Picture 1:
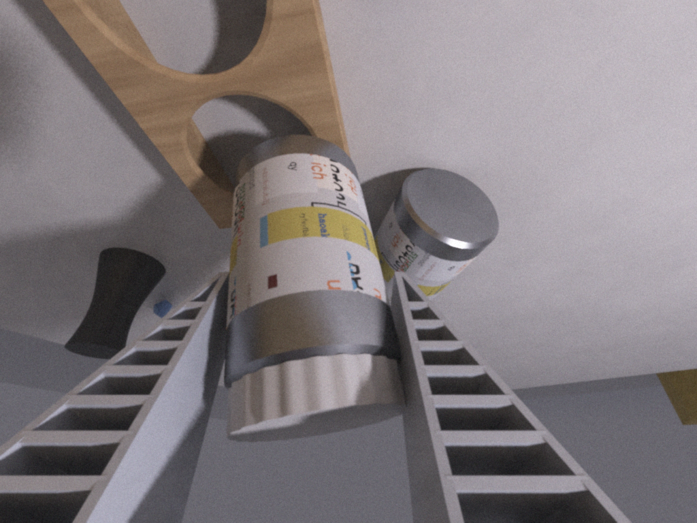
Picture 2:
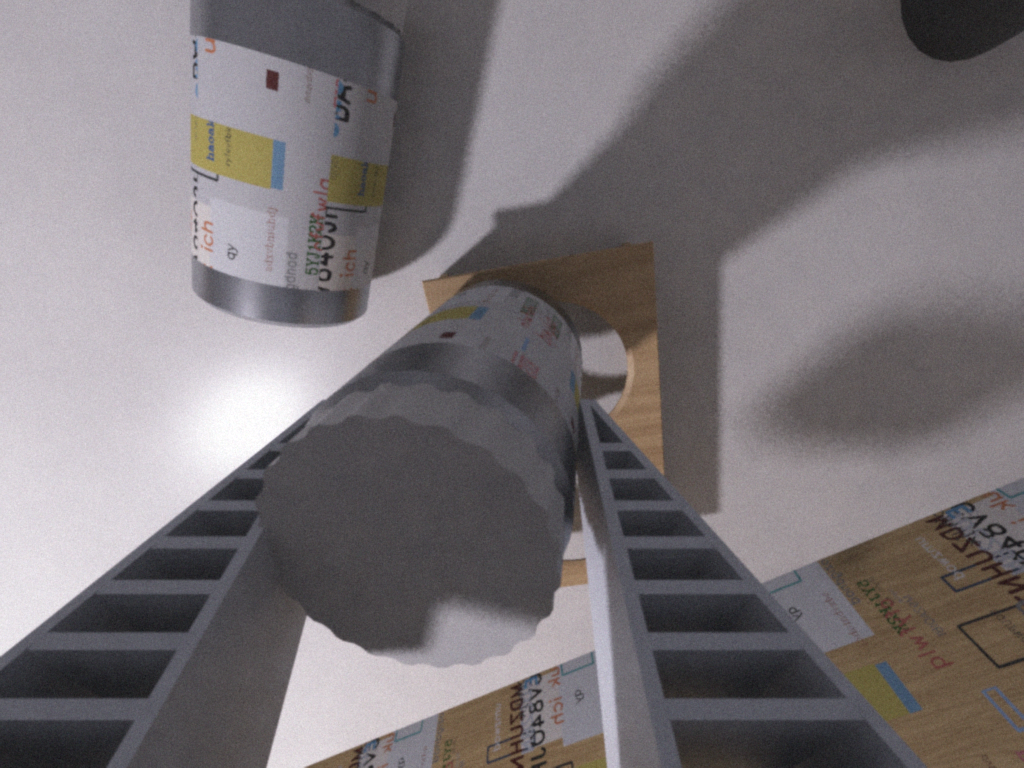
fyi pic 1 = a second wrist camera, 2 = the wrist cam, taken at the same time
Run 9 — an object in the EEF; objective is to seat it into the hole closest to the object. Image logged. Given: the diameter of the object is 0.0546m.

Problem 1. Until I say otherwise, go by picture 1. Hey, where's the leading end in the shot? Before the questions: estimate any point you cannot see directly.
(298, 184)
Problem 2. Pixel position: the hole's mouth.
(255, 158)
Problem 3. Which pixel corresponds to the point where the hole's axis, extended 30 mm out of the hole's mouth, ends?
(243, 209)
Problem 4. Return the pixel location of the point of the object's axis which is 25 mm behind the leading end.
(302, 227)
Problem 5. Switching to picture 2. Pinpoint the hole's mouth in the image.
(552, 376)
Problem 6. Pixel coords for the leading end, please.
(504, 356)
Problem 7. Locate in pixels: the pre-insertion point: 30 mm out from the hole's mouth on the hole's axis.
(560, 413)
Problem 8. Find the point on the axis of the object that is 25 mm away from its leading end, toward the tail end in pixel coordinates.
(490, 383)
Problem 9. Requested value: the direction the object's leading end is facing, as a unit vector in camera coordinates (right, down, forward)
[0.15, -0.38, 0.91]
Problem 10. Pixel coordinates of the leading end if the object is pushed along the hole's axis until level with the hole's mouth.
(504, 350)
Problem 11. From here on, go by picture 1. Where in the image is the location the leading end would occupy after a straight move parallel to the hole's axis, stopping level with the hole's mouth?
(299, 176)
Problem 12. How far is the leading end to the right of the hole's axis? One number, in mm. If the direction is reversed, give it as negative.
20.1
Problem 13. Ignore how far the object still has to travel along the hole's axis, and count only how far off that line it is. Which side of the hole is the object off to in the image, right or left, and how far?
Right, 20.1 mm
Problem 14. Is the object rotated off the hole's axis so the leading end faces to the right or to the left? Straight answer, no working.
Left
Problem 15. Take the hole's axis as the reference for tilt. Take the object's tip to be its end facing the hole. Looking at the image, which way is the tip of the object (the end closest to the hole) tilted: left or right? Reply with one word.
left
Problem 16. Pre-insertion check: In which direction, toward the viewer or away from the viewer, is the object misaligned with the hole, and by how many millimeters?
Away from the viewer, 4.0 mm
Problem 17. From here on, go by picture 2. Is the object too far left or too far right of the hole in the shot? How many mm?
Left, 16.8 mm
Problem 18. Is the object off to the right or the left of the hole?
It's off to the left.
